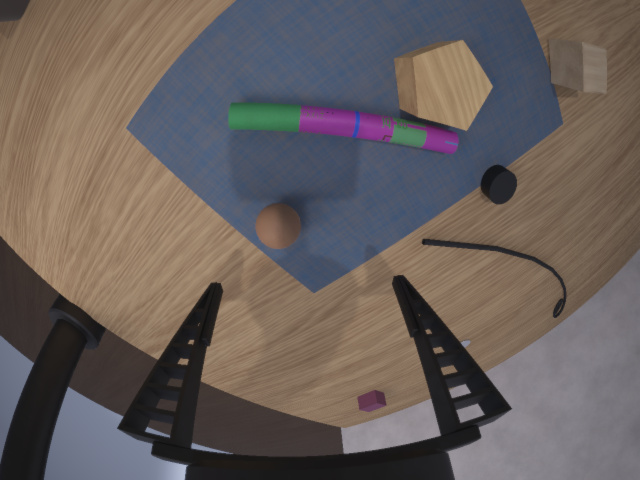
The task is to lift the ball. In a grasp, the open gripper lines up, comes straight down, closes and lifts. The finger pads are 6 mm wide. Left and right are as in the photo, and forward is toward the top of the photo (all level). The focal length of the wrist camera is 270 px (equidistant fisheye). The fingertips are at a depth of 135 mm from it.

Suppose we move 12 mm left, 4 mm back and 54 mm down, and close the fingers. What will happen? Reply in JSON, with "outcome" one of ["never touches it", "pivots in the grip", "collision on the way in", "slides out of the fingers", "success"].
{"outcome": "success"}

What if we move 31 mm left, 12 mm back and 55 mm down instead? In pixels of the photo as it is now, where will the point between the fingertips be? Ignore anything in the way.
(261, 242)

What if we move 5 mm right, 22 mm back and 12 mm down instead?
(315, 295)
